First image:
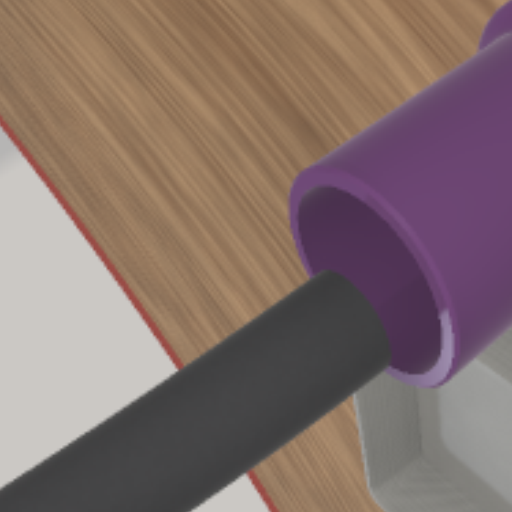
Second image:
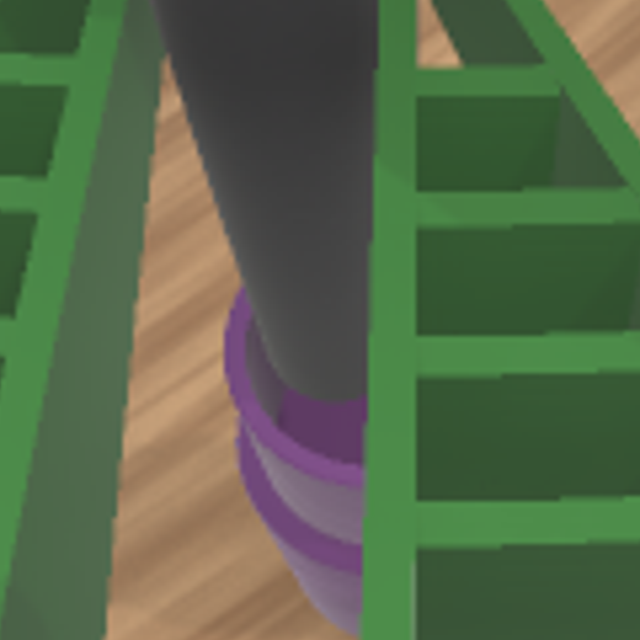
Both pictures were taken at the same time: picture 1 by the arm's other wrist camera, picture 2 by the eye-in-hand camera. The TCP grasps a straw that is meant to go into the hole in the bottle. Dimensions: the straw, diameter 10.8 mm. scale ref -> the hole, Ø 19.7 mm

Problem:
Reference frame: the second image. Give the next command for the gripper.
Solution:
It's lined up and straight, so slide it straight in.
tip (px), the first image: (352, 321)
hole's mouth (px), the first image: (366, 282)
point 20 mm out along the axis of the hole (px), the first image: (196, 403)
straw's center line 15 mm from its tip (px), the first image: (226, 412)
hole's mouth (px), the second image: (371, 347)
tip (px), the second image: (335, 336)
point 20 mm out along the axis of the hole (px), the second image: (362, 269)
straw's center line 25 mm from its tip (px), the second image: (313, 228)
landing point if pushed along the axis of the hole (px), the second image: (337, 346)
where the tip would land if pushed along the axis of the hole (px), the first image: (372, 305)
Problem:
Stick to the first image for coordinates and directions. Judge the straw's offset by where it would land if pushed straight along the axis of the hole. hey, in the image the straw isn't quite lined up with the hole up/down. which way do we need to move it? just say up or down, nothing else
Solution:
up
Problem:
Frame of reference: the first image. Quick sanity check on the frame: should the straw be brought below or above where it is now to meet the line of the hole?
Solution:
Above
